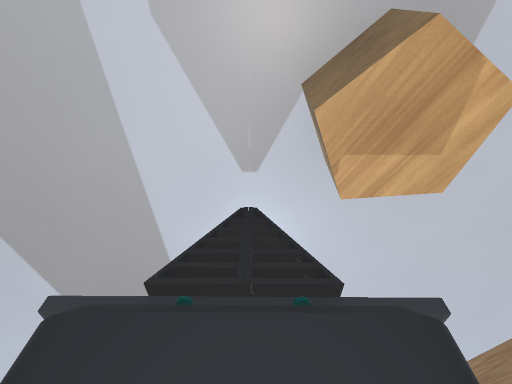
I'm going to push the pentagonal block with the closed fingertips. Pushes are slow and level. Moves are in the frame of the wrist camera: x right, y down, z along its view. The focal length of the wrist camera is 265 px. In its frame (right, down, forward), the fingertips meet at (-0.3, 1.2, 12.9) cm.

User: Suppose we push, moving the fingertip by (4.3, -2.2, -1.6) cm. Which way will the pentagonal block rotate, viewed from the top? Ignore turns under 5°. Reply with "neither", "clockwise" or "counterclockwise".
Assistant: counterclockwise
